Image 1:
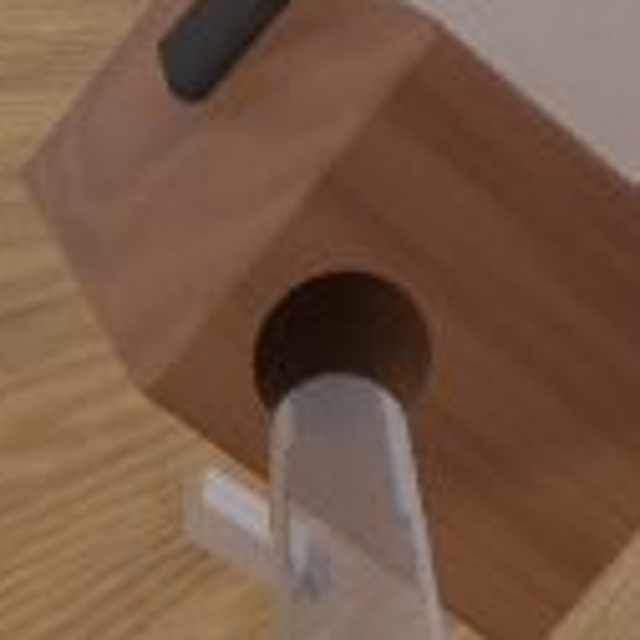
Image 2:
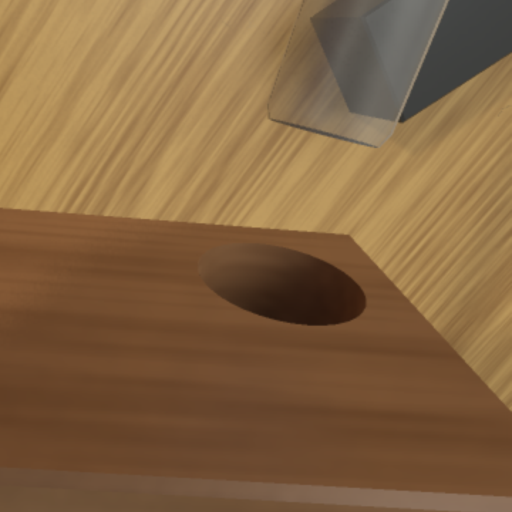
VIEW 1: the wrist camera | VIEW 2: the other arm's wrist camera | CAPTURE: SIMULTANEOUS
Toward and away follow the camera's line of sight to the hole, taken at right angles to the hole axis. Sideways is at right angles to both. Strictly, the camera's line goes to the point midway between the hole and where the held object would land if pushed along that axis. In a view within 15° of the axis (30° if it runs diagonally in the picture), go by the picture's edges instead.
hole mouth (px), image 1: (342,358)
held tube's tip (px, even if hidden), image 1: (337,434)
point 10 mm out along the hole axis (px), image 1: (382,404)
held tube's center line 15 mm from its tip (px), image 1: (347,528)
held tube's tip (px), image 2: (322,132)
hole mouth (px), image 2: (279,279)
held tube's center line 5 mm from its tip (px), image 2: (349,60)
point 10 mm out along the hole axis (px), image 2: (319,150)
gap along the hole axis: 10.4 mm
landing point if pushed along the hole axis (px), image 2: (282,261)
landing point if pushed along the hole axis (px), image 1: (299,384)
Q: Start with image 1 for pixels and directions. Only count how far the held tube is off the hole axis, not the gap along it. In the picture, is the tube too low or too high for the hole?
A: It's too low in the picture.
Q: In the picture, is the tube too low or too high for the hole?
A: It's too low in the picture.
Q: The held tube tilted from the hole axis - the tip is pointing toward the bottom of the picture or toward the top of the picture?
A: up
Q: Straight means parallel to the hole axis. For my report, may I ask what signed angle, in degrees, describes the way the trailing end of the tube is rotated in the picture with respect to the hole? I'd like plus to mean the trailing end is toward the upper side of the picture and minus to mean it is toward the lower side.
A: -2°
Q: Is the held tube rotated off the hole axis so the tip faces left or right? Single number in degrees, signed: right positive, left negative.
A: 12
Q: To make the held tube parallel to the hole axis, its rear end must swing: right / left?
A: right
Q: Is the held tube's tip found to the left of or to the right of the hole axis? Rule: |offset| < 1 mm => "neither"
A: left
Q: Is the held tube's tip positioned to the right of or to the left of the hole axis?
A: left
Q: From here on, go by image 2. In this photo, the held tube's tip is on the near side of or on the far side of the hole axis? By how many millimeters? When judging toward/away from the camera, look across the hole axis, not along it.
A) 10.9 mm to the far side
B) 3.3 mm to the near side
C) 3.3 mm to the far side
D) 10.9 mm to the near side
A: C
